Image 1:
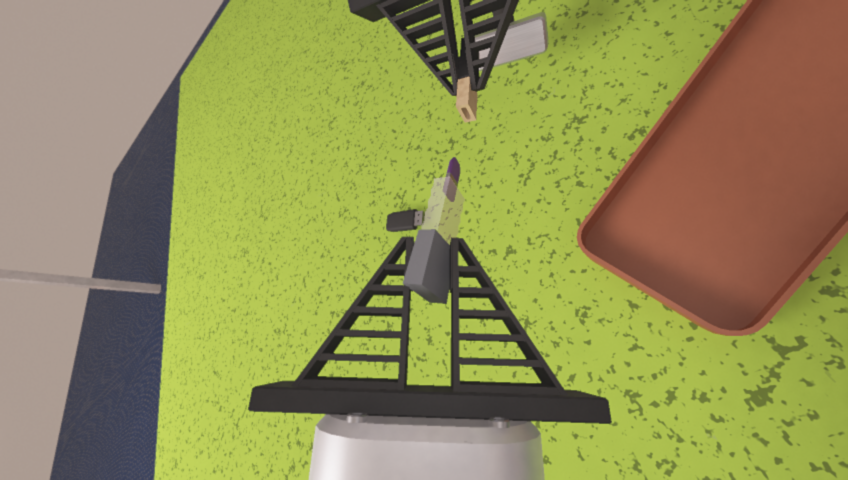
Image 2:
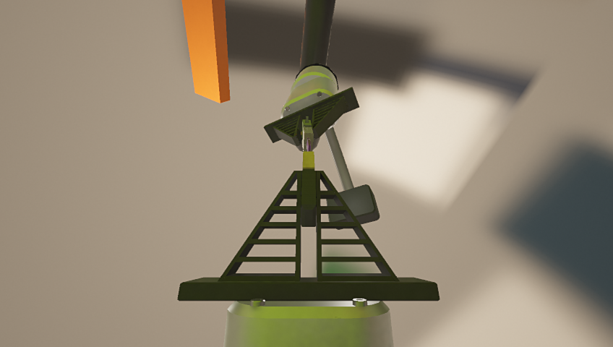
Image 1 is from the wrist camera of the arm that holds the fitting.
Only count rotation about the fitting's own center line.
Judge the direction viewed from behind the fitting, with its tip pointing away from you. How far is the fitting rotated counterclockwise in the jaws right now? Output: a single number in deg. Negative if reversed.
27
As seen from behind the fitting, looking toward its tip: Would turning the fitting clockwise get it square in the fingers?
Yes
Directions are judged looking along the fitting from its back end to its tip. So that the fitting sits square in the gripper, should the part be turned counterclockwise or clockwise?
Clockwise
